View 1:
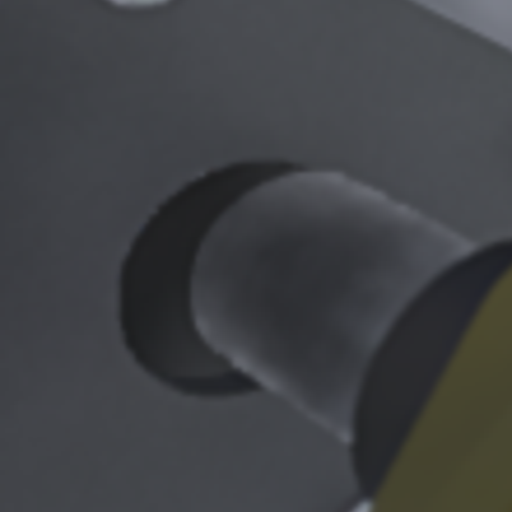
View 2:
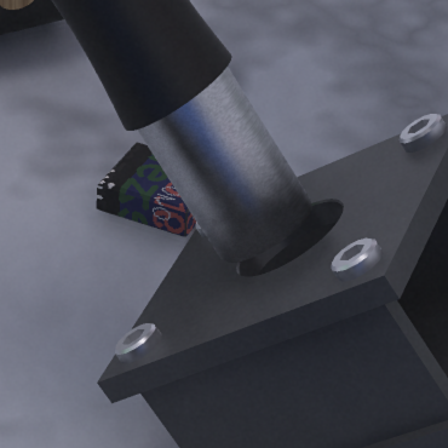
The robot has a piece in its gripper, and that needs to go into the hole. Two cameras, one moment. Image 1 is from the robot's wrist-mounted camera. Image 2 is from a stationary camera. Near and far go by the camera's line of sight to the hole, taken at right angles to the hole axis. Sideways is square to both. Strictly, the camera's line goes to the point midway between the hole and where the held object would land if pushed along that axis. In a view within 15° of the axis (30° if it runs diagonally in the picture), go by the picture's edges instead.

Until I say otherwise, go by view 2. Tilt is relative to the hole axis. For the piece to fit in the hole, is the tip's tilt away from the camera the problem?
No
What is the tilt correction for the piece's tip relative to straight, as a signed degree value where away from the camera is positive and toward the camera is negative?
+2°
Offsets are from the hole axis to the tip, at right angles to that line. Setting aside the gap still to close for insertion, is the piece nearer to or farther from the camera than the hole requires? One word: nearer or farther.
nearer
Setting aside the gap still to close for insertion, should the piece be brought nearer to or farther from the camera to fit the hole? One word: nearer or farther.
farther
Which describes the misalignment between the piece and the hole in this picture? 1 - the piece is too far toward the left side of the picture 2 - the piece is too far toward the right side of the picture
1
